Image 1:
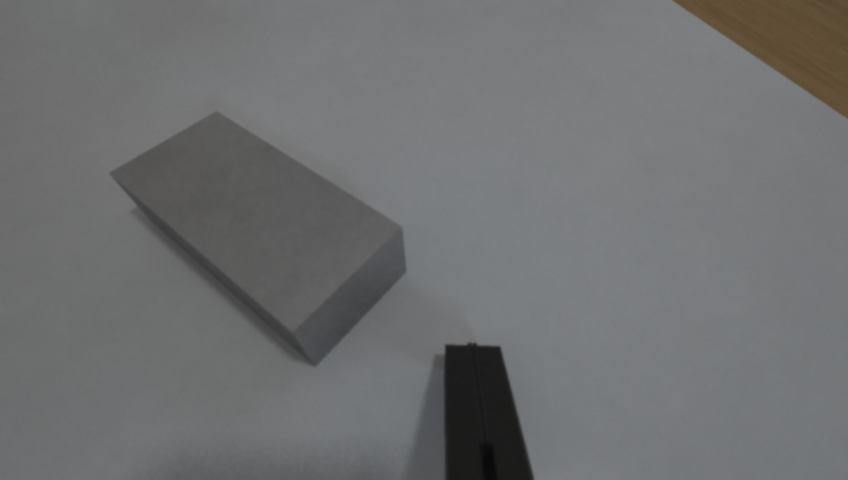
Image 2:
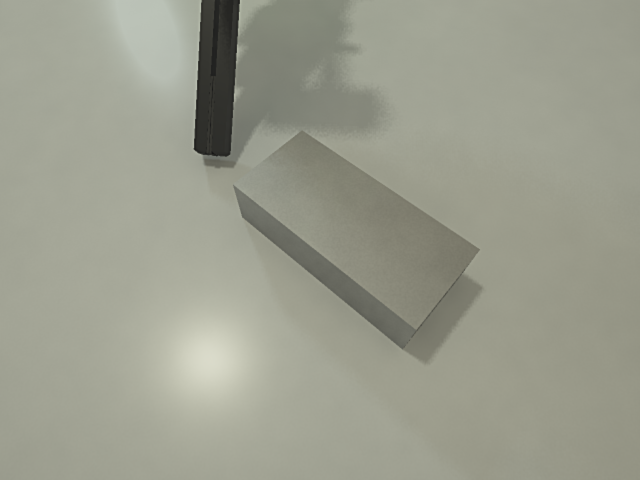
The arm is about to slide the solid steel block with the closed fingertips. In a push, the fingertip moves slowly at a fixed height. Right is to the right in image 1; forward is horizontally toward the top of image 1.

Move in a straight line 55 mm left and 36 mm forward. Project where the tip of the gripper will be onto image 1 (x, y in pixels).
(306, 258)

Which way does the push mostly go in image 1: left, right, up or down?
left

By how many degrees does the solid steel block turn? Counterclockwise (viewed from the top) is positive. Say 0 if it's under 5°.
0

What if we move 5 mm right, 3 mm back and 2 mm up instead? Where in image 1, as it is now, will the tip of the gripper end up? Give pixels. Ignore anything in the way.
(491, 364)
